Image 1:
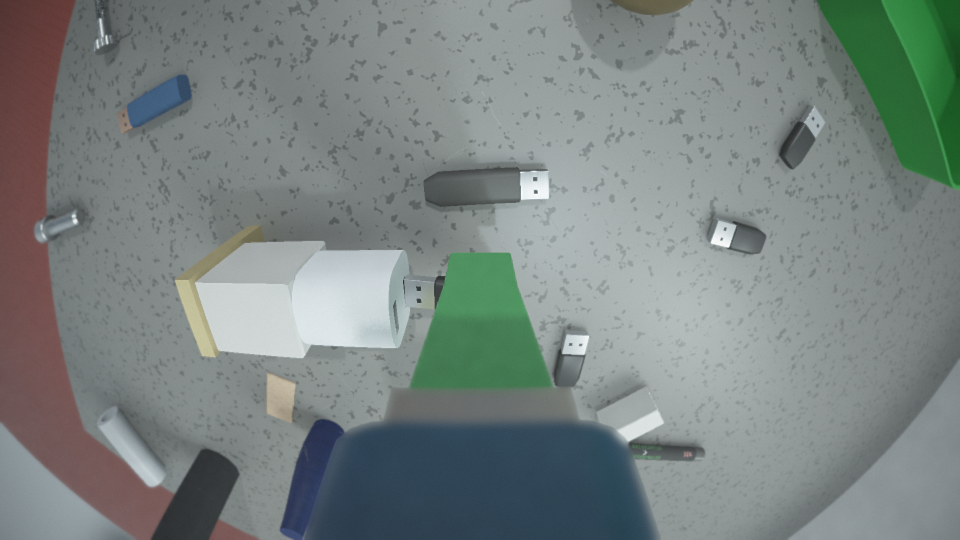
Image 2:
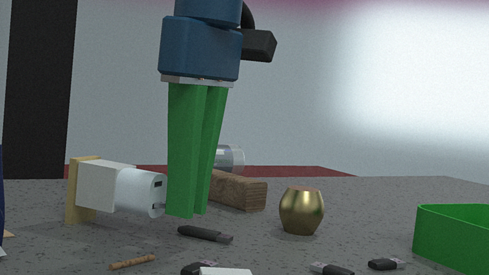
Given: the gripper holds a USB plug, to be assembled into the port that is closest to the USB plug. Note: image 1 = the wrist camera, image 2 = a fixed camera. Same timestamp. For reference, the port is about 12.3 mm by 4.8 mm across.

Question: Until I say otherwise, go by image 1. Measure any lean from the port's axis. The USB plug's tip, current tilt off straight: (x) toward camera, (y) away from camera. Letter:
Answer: y
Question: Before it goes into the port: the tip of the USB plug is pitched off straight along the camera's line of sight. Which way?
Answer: Away from the lens
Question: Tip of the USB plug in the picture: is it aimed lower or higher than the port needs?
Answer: higher
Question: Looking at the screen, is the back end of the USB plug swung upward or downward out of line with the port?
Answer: downward
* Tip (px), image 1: (406,290)
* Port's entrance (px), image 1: (405,291)
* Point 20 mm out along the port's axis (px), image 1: (456,292)
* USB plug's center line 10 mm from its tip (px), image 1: (431,293)
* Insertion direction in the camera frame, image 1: [-1.00, 0.00, 0.01]
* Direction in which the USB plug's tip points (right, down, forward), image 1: [-0.99, -0.09, 0.09]
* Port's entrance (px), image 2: (156,205)
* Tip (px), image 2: (157,204)
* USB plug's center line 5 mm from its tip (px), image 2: (162,204)
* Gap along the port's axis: 0.6 mm
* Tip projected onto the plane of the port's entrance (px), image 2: (157,204)
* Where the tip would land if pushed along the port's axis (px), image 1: (404,290)
